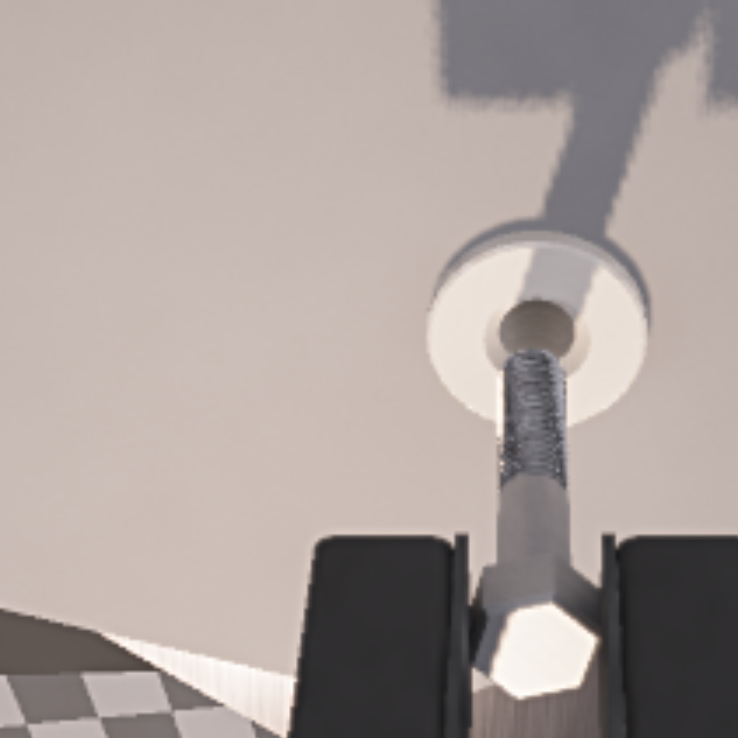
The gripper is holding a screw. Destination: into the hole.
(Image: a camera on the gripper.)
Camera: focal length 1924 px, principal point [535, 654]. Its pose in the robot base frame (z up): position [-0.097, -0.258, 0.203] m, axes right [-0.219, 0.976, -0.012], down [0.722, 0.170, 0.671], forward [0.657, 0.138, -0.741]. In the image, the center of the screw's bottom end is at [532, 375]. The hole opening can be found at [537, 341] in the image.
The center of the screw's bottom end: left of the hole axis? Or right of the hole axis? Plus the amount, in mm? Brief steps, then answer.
Leading end at [532, 375], hole at [537, 341]
Gap along the axis ≈ 2.9 mm
Pushed straight in, it lands at [532, 357]
Its miss has a component of 4.1 px left
Scale that way ≈ 11.16 px/mm
Offset = 4.1 / 11.16 = 0.4 mm
Answer: left, 0.4 mm
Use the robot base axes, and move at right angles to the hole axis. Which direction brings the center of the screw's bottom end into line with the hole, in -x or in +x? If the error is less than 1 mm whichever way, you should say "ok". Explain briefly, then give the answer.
Move right ≈ 0.4 mm, along [-0.20, 0.98, 0.00]
Move away from the camera ≈ -1.7 mm, along [0.98, 0.20, 0.00]
x: 0.4 × -0.2 + -1.7 × 0.98 = -1.7 mm
Answer: -x
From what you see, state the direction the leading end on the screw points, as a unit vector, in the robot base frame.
[0.03, -0.01, -1.00]
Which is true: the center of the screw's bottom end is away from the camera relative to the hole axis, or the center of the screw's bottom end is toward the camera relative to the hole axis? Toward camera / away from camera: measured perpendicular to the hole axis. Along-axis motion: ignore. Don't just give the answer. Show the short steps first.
Leading end at [532, 375], hole at [537, 341]
Gap along the axis ≈ 2.9 mm
Pushed straight in, it lands at [532, 357]
Its miss has a component of 16.3 px away from the camera
Scale that way ≈ 9.46 px/mm
Offset = 16.3 / 9.46 = 1.7 mm
Answer: away
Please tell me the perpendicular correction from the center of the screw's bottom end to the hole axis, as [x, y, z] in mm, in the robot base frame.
[-1.8, 0.0, 0.0]
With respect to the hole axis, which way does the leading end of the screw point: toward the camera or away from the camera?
away
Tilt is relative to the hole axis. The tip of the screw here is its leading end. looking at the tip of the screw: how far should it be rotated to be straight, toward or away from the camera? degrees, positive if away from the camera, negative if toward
-2°
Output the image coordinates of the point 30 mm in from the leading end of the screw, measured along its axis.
[534, 585]
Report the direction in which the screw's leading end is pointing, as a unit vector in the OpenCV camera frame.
[-0.01, -0.65, 0.76]
